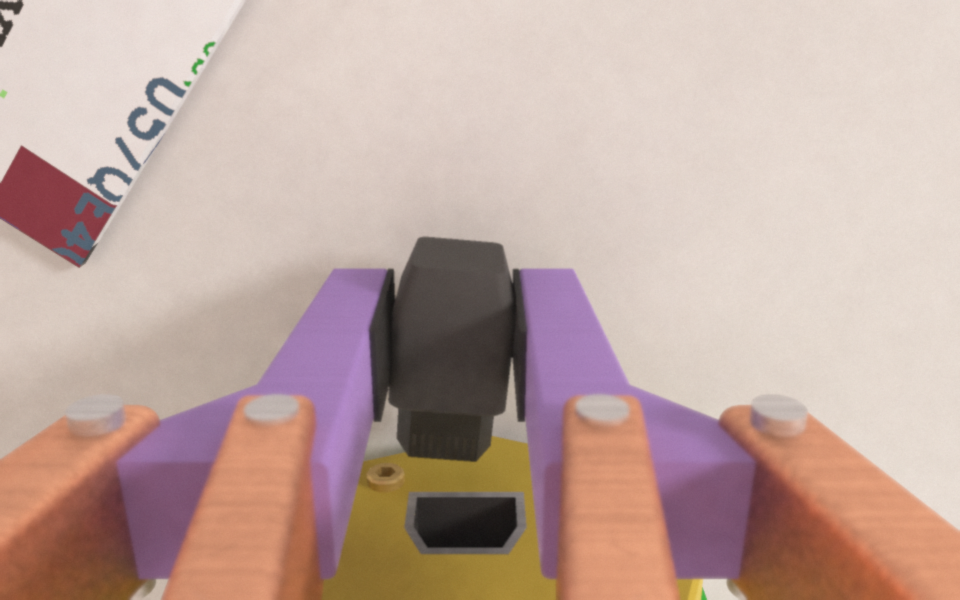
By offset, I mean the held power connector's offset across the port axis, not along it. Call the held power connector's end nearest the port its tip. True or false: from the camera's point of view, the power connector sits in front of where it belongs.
False

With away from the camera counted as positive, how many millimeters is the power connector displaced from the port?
8.7 mm

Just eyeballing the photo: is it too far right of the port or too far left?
It's too far left.

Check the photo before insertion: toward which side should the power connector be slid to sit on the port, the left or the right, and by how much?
The right, 2.9 mm

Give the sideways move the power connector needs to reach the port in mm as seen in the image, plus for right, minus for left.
+2.9 mm

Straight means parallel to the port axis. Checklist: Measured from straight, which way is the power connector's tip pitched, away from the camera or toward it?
The tip is pitched 2° away from the camera.

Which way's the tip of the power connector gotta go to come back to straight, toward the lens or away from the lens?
Toward

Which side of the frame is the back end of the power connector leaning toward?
Right

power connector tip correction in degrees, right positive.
5

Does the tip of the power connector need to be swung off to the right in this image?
Yes.
